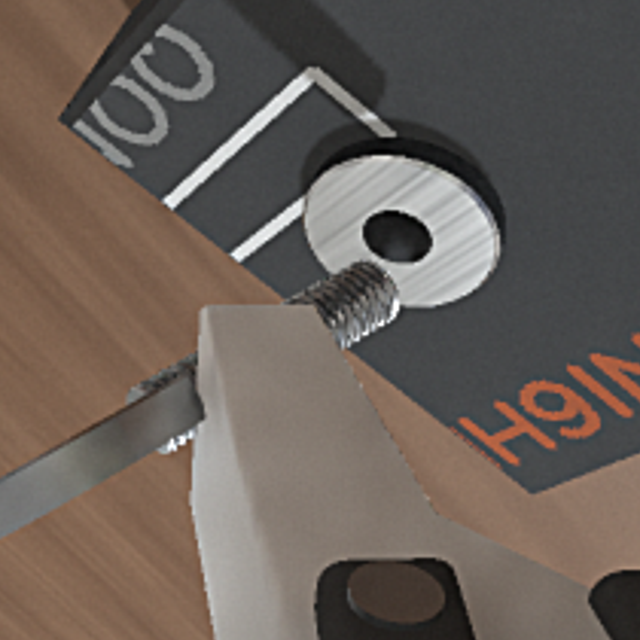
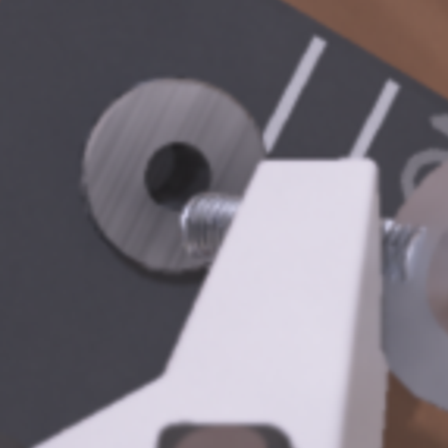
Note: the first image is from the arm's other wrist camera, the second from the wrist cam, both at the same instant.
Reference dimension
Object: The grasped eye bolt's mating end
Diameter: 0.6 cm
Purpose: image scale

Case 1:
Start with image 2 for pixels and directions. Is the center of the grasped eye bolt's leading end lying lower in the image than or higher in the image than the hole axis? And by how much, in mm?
lower, 3.3 mm

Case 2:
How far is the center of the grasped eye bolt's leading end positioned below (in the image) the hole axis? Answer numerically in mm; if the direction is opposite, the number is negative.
3.3

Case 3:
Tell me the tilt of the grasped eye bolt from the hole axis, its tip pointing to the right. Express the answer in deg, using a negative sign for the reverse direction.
-29.9

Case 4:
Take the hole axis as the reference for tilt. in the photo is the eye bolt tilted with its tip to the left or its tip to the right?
left

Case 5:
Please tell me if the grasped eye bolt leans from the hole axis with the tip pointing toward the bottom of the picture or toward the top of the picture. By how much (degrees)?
up, 2.2°

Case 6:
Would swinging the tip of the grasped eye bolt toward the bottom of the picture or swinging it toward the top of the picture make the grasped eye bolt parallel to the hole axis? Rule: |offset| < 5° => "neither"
neither
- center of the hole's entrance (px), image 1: (396, 237)
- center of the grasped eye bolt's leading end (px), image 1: (374, 289)
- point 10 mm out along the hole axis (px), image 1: (368, 312)
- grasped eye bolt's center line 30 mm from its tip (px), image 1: (95, 451)
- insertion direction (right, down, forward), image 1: [0.39, -0.70, 0.59]
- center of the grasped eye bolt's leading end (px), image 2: (203, 225)
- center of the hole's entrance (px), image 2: (177, 176)
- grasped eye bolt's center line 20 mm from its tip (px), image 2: (379, 255)
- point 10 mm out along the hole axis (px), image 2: (201, 187)
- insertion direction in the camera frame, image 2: [-0.46, -0.10, 0.88]
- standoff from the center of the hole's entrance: 10.3 mm
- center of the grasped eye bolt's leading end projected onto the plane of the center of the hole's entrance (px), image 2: (178, 211)
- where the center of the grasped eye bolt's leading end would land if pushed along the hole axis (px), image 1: (404, 212)
